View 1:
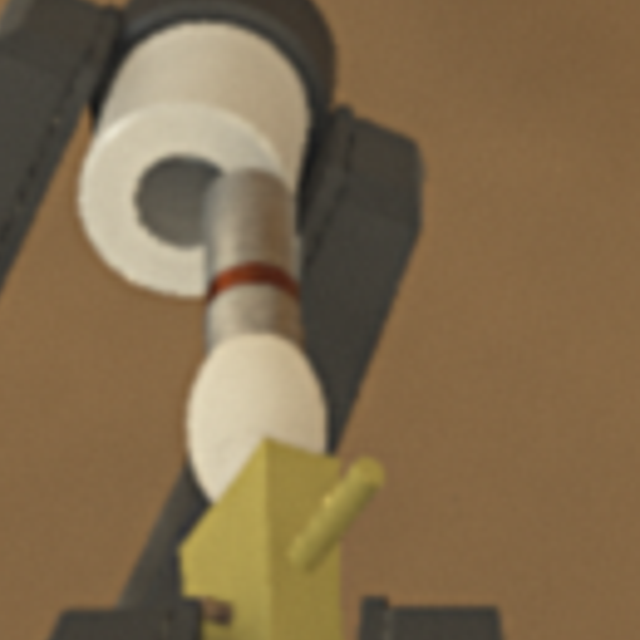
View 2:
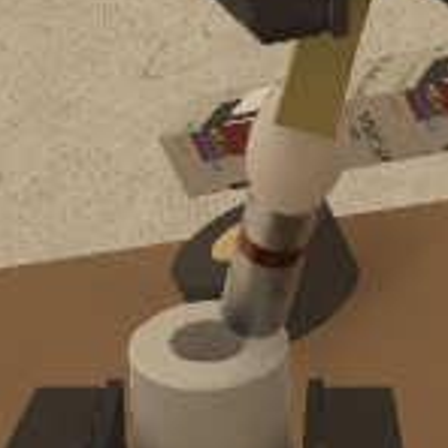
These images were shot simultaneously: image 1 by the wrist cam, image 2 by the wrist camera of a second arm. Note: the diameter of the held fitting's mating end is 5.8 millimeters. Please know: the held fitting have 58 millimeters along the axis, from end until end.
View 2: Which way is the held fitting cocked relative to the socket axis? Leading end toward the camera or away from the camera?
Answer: away

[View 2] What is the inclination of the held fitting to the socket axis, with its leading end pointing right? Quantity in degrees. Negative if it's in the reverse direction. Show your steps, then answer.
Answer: Leading end at [252, 314]
20 mm back along its center line: [299, 141]
If it were straight, that would be at [245, 102]
The difference has a component of 51.5 px right
At about 12.53 px/mm, that's 51.5 / 12.53 = 4.1 mm
Its rear end leans asin(4.1 / 20) = 12° that way, so its leading end points left
So: -12

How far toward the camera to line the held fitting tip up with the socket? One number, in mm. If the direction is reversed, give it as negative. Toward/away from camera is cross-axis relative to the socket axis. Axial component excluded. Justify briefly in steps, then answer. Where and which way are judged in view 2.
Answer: View 2: leading end at [252, 314], socket at [208, 340]
View 1: leading end at [248, 200], socket at [184, 202]
Let g be the gap along the axis, d the offset away from view 2's camera, and s the offset to the right in view 2
s ≈ 3.7 mm
In view 2 it looks 1.9 mm out along the axis: 0.84 g + 0.54 d - 0.01 s = 1.9
In view 1 it looks -1.1 mm out along the axis: 0.43 g - 0.9 d + 0.06 s = -1.1
Solving: g = 1.0 mm, d = 2.0 mm
So: +2.0

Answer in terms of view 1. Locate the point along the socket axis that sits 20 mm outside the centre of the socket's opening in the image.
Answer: [144, 348]

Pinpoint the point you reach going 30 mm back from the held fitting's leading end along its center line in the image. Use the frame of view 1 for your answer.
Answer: [262, 571]

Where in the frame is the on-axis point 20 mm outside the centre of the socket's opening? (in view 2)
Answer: [200, 126]

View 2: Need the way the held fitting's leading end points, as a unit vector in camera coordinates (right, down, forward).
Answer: [-0.23, 0.80, 0.55]

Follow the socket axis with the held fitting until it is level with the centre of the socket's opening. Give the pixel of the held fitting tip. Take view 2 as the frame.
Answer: [252, 325]

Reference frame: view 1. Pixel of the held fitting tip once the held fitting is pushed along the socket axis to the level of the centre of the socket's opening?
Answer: [250, 193]
